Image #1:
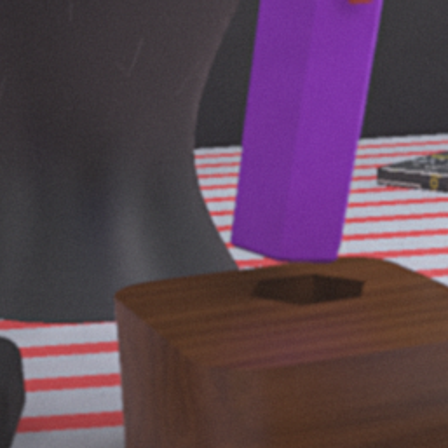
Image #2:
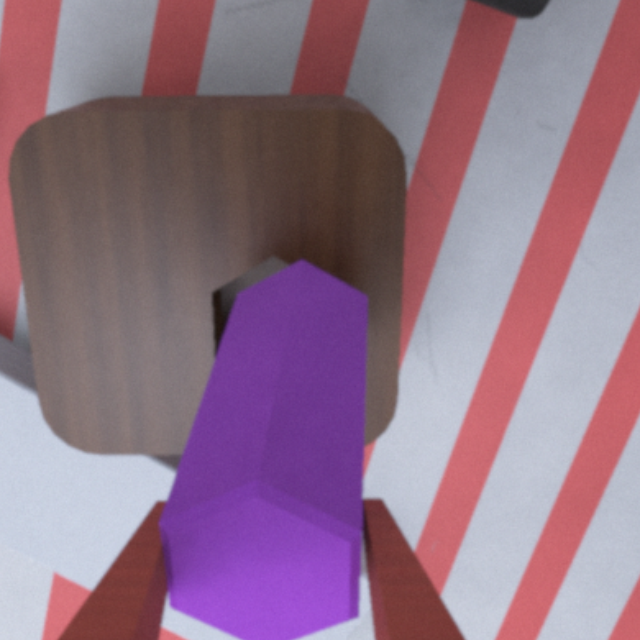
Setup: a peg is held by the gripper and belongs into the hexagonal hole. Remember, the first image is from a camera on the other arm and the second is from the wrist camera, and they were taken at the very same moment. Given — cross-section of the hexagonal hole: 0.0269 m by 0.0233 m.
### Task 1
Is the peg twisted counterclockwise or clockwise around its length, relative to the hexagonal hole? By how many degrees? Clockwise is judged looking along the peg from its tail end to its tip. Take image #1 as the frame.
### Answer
0°
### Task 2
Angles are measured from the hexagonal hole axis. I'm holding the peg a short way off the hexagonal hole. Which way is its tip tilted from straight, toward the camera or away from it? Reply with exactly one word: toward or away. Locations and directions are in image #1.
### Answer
away
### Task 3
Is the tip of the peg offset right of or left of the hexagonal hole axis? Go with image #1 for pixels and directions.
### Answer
left
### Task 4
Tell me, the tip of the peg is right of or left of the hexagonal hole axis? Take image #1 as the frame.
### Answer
left
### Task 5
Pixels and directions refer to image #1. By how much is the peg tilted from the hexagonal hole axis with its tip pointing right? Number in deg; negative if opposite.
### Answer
-9
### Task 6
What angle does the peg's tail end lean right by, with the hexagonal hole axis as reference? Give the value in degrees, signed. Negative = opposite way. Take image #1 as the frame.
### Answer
9
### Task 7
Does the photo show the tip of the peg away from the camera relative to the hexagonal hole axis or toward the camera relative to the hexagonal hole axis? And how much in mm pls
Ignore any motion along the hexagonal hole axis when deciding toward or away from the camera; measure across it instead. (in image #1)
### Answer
4 mm away
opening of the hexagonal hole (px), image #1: (308, 288)
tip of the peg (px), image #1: (285, 248)
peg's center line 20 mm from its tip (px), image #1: (299, 154)
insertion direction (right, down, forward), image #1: [0.05, 0.91, 0.40]
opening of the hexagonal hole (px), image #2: (274, 326)
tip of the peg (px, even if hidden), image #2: (303, 325)
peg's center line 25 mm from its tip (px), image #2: (290, 398)
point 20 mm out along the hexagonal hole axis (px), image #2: (272, 365)
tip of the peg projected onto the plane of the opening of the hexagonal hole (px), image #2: (302, 311)
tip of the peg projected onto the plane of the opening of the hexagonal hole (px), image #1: (286, 285)
